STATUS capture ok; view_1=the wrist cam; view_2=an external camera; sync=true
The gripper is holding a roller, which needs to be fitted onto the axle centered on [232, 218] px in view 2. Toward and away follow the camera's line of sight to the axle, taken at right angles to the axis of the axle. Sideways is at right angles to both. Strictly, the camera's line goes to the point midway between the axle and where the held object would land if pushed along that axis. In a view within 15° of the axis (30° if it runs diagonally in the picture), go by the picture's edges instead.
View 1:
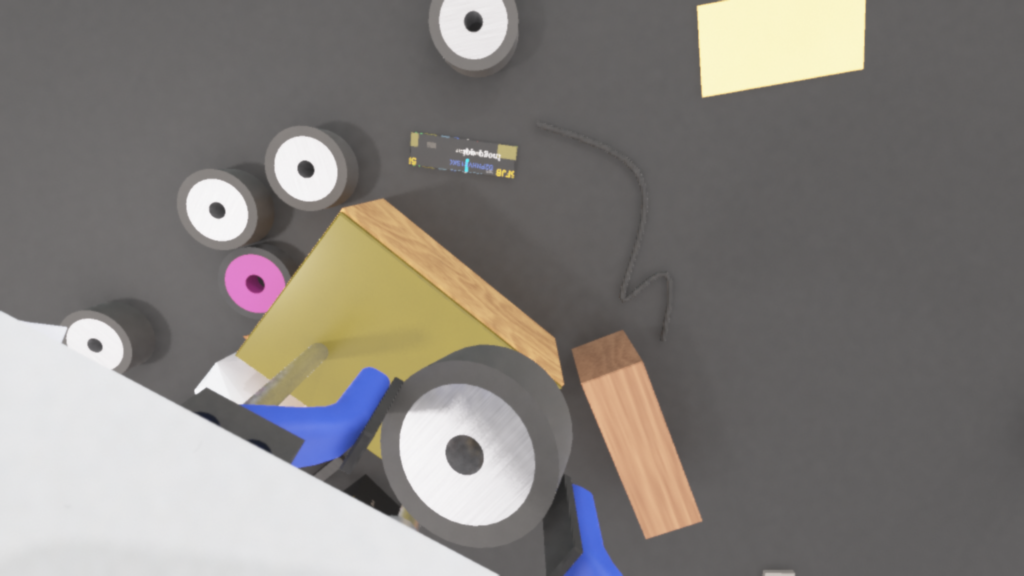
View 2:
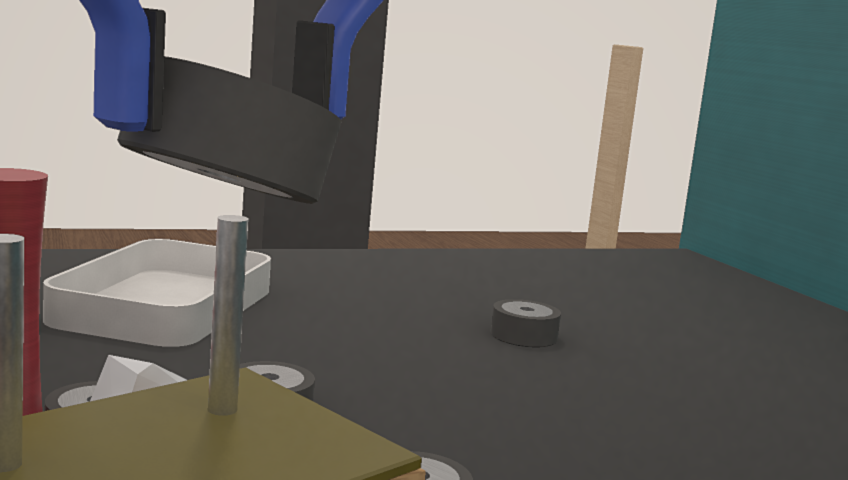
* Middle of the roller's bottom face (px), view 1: (491, 424)
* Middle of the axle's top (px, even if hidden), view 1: (239, 425)
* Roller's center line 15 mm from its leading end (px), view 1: (470, 447)
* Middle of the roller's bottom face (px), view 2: (218, 175)
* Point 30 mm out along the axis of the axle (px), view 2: (238, 122)
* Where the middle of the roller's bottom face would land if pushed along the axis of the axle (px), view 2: (211, 301)
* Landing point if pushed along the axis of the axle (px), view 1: (496, 377)

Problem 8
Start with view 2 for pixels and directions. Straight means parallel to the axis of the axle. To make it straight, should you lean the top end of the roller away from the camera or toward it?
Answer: toward

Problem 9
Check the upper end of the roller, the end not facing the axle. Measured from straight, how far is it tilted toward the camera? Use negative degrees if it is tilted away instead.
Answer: -13°

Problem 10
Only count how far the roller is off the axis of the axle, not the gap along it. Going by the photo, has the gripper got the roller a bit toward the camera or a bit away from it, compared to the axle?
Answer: A bit toward the camera, 92.0 mm.

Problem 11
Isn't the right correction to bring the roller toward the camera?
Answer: No

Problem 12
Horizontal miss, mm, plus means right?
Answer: -4.2 mm

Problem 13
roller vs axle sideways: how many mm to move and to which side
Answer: 4.2 mm, right

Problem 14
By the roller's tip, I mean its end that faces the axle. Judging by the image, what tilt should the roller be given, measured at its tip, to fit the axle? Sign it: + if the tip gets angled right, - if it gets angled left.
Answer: 13°

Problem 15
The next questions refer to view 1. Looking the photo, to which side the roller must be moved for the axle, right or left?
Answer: Left

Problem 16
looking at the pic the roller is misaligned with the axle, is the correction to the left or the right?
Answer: to the left
